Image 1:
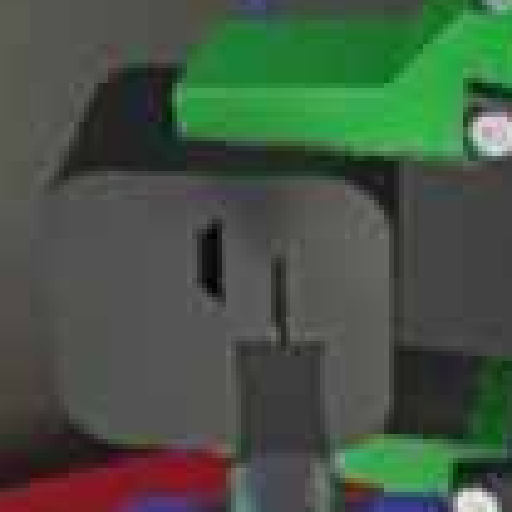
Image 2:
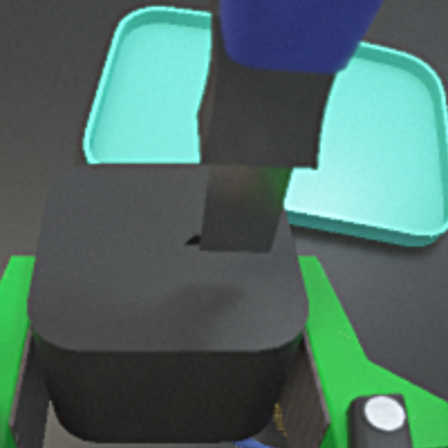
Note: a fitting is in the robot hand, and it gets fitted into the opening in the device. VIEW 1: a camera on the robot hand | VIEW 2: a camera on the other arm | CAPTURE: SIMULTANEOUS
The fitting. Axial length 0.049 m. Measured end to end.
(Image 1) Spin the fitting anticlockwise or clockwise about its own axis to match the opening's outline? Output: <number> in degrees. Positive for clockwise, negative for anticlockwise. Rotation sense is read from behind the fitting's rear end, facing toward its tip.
-1.2
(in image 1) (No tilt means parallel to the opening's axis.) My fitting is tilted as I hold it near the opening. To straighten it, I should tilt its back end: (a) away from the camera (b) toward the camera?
a
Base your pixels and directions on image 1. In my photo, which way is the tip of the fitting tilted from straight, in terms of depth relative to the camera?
Away from the camera
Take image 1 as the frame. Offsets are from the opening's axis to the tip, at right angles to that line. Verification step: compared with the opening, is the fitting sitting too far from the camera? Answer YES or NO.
NO
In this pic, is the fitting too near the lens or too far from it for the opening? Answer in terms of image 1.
Too near
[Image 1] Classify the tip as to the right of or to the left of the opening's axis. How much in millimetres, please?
right, 7.1 mm
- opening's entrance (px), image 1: (210,263)
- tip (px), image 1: (278,290)
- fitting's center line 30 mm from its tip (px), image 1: (284,492)
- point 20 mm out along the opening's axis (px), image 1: (180,383)
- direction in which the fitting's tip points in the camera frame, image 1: [-0.01, -0.50, 0.87]
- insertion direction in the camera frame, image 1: [0.10, -0.51, 0.85]
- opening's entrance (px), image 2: (218,238)
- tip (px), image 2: (234,247)
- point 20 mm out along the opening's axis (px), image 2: (232,109)
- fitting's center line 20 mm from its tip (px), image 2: (260,112)
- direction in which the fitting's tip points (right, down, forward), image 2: [-0.01, 0.59, 0.81]
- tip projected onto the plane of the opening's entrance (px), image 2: (229,279)
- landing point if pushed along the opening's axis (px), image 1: (283,259)
